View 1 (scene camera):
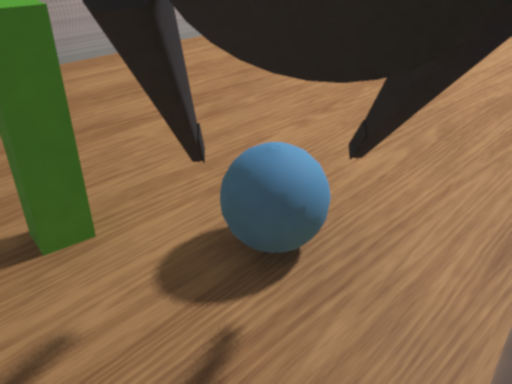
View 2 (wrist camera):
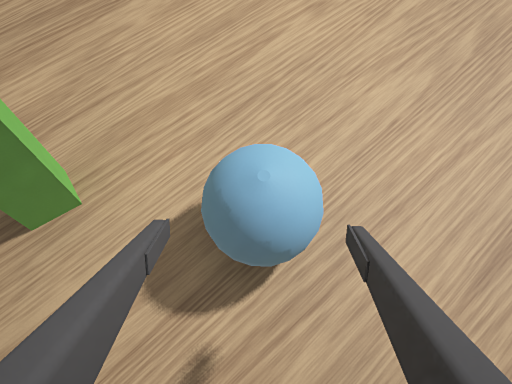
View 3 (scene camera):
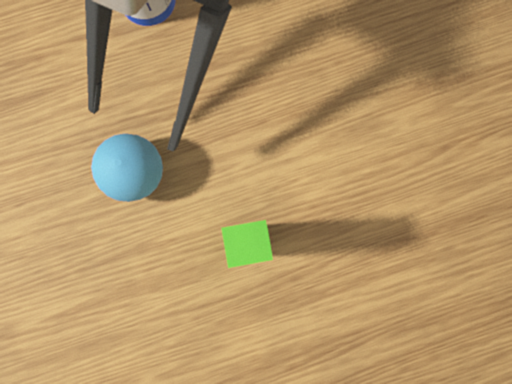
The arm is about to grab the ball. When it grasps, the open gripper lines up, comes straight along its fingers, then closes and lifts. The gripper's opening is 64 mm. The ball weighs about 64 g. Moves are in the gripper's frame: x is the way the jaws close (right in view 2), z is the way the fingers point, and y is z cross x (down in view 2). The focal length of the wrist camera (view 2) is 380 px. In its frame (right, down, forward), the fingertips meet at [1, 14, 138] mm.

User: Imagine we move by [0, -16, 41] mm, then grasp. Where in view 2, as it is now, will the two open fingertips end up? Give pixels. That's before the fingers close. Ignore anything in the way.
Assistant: [189, 158] and [331, 162]

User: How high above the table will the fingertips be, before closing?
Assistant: 50 mm

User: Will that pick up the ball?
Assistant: No.

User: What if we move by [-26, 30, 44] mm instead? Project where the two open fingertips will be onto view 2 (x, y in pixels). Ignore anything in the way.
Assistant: [140, 244] and [268, 248]

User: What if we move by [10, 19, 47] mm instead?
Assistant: [213, 224] and [341, 228]

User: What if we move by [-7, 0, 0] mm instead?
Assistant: [149, 226] and [325, 232]

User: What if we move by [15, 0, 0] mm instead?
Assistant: [211, 228] and [388, 234]
